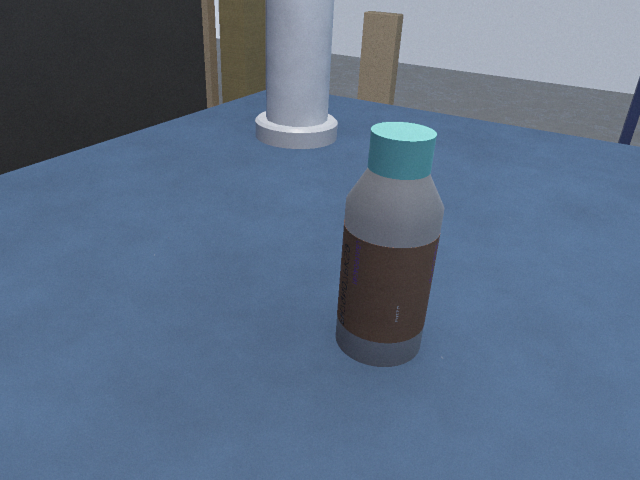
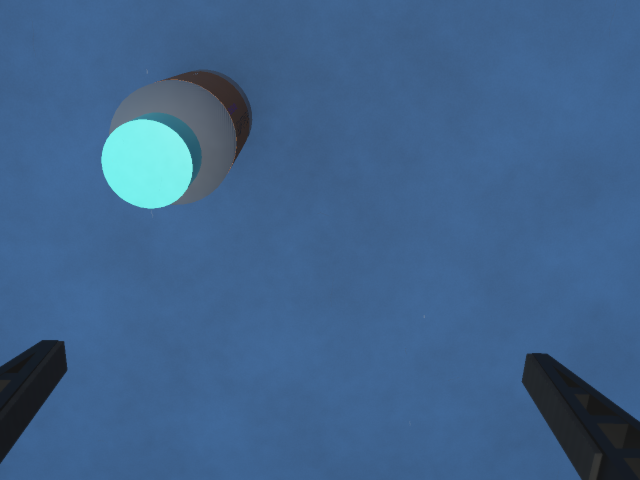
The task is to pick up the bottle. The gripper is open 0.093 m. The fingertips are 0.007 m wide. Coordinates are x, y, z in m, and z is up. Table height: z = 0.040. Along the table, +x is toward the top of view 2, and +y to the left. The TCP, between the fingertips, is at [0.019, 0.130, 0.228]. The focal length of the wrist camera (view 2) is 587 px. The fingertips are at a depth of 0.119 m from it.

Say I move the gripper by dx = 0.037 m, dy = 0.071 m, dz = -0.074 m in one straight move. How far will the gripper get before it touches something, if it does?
All the way
